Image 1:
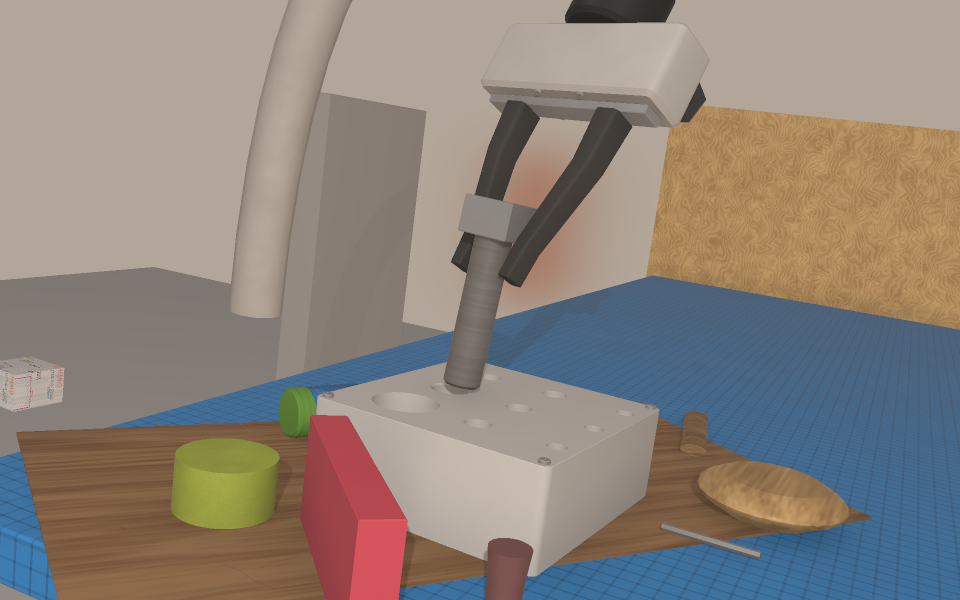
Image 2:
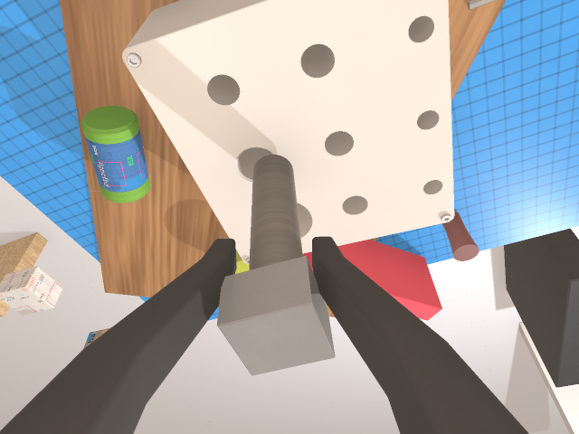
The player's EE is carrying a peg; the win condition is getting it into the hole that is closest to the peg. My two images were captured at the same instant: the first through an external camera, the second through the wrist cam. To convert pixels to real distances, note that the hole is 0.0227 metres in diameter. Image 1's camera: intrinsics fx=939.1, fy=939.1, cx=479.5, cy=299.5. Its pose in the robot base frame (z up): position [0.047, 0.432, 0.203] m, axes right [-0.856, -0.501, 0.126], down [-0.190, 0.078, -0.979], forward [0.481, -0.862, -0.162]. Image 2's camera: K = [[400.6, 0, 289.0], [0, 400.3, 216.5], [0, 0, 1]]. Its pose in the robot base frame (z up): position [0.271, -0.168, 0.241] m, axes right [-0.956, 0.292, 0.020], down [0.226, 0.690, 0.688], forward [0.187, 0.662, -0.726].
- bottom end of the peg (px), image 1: (461, 385)
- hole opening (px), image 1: (450, 388)
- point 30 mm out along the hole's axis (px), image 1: (456, 340)
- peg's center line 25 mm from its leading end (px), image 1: (470, 344)
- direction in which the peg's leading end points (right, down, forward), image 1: [-0.22, 0.97, 0.11]
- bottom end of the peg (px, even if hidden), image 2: (273, 170)
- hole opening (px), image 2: (257, 165)
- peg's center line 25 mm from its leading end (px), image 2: (274, 196)
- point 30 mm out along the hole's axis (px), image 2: (254, 200)
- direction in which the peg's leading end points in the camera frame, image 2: [-0.05, -0.61, 0.79]
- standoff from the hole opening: 5 mm
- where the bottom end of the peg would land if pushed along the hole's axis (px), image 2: (273, 165)
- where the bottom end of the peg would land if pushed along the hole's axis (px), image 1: (460, 392)
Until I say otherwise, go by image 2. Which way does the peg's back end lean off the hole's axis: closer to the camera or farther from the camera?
closer
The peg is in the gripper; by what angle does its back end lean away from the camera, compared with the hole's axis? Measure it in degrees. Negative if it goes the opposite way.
-6
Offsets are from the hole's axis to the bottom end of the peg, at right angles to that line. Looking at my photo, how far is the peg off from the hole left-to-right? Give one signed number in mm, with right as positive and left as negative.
+9 mm
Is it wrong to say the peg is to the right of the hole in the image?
No
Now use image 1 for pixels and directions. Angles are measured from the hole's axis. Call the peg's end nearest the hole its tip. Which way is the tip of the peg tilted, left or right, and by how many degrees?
Left, 5 degrees
